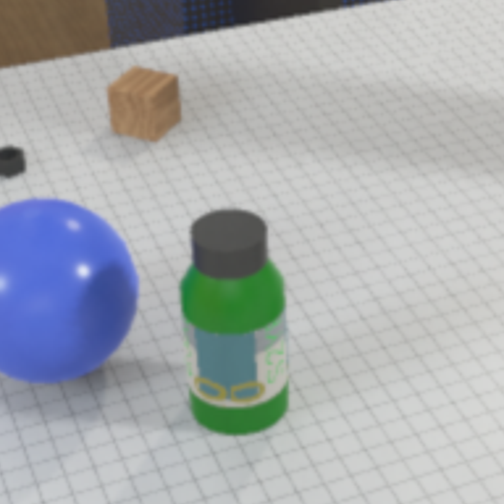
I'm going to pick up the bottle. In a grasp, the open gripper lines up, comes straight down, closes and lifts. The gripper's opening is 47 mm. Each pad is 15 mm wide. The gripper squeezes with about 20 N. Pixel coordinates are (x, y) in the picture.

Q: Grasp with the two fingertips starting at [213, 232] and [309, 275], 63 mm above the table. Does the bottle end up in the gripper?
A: No.
